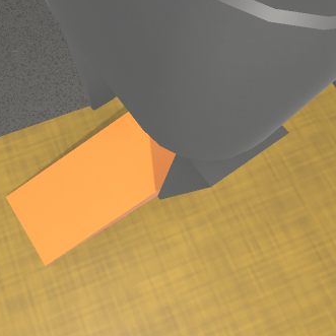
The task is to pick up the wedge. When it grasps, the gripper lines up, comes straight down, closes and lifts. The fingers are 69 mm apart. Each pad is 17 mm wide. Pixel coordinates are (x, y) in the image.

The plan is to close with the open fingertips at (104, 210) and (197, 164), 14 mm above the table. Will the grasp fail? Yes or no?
Yes
